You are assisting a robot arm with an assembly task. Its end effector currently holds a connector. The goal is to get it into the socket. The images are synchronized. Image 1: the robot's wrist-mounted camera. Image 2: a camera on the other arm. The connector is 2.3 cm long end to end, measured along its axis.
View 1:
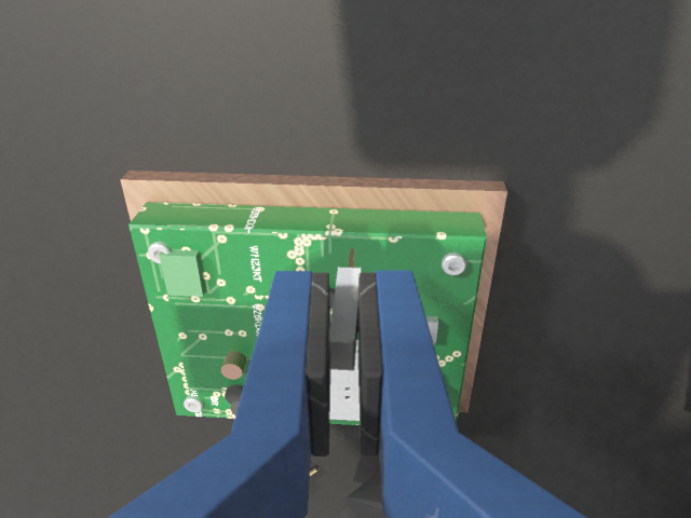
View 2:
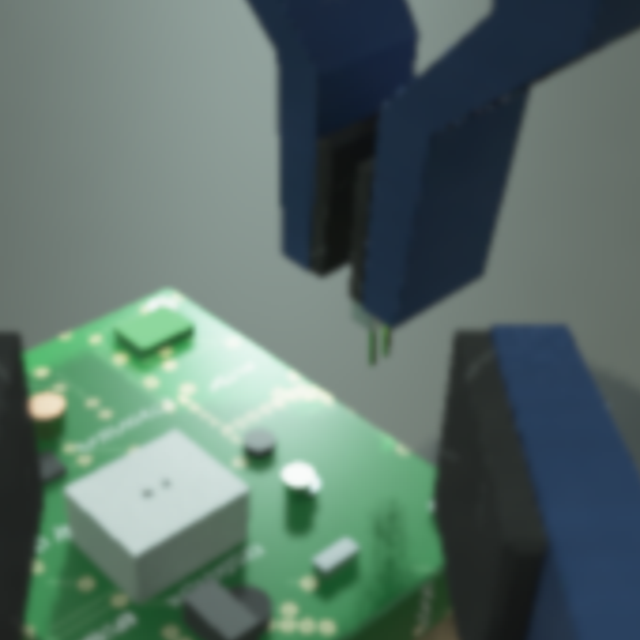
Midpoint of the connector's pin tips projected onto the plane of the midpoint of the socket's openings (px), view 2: (378, 370)
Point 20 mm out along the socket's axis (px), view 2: (149, 345)
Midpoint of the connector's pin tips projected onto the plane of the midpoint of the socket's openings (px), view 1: (353, 250)
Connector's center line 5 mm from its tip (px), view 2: (379, 328)

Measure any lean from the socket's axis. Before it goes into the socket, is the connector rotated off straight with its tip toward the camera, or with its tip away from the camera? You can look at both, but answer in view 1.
It's rotated with its tip toward the camera.

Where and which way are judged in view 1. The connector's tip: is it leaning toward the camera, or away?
toward
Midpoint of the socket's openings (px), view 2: (156, 488)

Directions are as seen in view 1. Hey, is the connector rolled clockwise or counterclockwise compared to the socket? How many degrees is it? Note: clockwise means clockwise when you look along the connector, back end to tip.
0°

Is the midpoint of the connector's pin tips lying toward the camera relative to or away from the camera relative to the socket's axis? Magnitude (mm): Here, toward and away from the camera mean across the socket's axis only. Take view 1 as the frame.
35.2 mm toward
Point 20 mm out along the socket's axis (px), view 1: (340, 479)
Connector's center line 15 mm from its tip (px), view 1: (345, 317)
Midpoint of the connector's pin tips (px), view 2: (379, 359)
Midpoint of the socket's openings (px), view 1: (347, 393)
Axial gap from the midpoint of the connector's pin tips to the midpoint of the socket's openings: 1.8 mm
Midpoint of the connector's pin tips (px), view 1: (352, 256)
